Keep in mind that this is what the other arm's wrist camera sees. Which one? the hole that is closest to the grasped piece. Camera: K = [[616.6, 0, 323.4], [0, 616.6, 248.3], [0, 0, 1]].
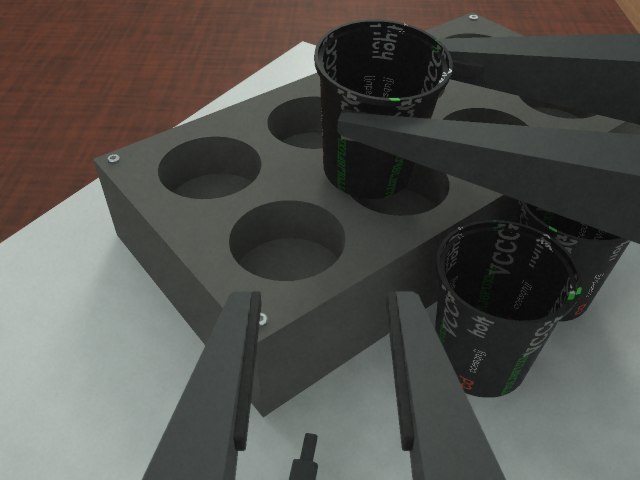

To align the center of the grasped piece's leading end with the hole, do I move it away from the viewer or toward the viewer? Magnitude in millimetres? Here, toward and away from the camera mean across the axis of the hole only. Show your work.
Bottom at (367, 166), hole at (396, 180)
Gap along the axis ≈ 2.9 mm
Pushed straight in, it lands at (367, 173)
Its miss has a component of 5.2 px away from the viewer
Scale that way ≈ 1.77 px/mm
Offset = 5.2 / 1.77 = 2.9 mm
Answer: toward, 2.9 mm

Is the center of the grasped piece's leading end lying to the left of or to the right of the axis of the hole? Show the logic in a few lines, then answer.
Bottom at (367, 166), hole at (396, 180)
Gap along the axis ≈ 2.9 mm
Pushed straight in, it lands at (367, 173)
Its miss has a component of 30.0 px to the left
Scale that way ≈ 2.88 px/mm
Offset = 30.0 / 2.88 = 10.4 mm
Answer: left

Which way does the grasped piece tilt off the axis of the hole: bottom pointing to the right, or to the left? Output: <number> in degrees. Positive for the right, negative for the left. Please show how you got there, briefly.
Bottom at (367, 166)
30 mm back along its center line: (378, 95)
If it were straight, that would be at (373, 89)
The difference has a component of 5.3 px to the right
At about 3.21 px/mm, that's 5.3 / 3.21 = 1.7 mm
Its top leans asin(1.7 / 30) = 3° that way, so its bottom points to the left
Answer: -3
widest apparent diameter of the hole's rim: 105 px
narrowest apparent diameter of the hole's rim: 65 px
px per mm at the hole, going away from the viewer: 1.8
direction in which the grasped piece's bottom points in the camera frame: [-0.05, 0.63, 0.77]
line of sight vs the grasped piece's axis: 47°
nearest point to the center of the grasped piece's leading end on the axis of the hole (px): (397, 174)
